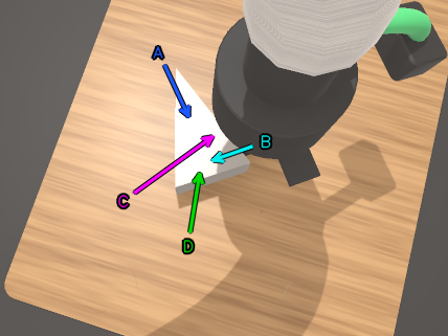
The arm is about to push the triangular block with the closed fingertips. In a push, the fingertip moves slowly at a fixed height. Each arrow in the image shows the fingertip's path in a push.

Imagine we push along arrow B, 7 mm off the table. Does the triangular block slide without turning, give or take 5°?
No.
